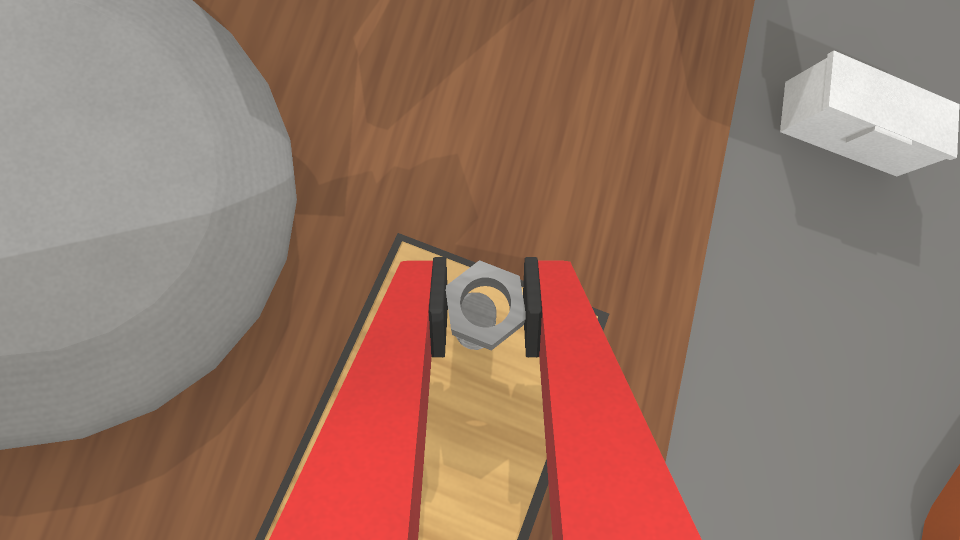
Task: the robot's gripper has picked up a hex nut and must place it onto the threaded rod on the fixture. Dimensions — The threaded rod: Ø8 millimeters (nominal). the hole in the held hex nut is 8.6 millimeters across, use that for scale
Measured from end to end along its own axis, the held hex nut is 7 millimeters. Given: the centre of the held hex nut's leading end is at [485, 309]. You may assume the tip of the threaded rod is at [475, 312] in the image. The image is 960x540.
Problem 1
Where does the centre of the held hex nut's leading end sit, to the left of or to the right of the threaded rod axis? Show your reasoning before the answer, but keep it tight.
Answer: Leading end at [485, 309], threaded rod at [475, 312]
Gap along the axis ≈ 2.1 mm
Pushed straight on, it lands at [485, 313]
Its miss has a component of 9.8 px to the right
Scale that way ≈ 5.55 px/mm
Offset = 9.8 / 5.55 = 1.8 mm
Final answer: right
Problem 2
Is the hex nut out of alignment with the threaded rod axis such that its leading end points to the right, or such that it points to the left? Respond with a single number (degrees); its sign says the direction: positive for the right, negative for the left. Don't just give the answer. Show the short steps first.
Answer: Leading end at [485, 309]
10 mm back along its center line: [485, 298]
If it were straight, that would be at [486, 293]
The difference has a component of 0.5 px to the left
At about 6.05 px/mm, that's 0.5 / 6.05 = 0.1 mm
Its tail end leans asin(0.1 / 10) = 1° that way, so its leading end points to the right
Final answer: 1
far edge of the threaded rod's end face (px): [476, 291]
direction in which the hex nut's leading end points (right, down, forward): [-0.01, 0.23, 0.97]
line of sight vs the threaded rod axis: 16°
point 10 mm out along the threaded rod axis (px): [475, 296]
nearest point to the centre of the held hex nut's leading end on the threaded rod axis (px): [475, 309]
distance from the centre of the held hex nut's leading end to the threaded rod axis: 1.8 mm
